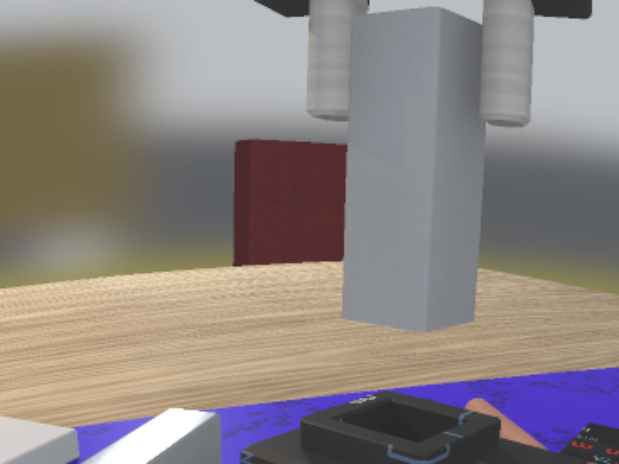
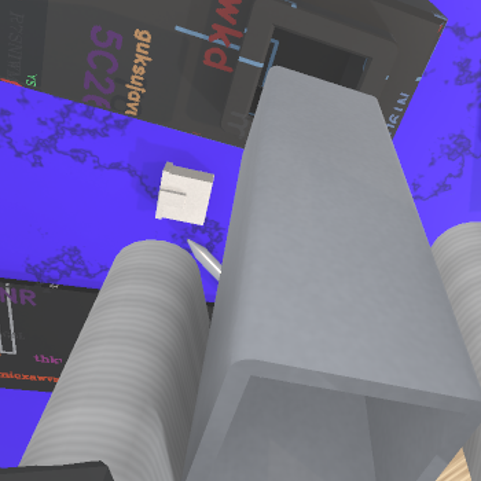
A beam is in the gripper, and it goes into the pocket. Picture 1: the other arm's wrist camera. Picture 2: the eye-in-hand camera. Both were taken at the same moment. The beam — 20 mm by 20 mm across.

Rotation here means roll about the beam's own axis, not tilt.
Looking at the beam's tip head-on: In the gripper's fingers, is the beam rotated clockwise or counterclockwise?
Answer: Counterclockwise
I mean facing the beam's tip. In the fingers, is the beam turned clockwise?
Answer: No
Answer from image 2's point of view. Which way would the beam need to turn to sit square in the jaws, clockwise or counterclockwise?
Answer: Counterclockwise
